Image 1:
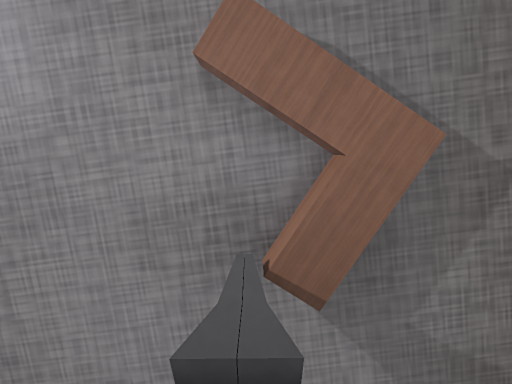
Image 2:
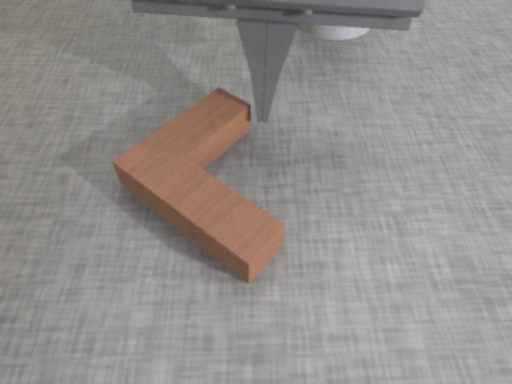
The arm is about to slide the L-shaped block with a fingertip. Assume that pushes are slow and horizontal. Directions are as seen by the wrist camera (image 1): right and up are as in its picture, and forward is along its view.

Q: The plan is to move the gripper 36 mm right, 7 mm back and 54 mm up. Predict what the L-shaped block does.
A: It slides along with almost no turn.
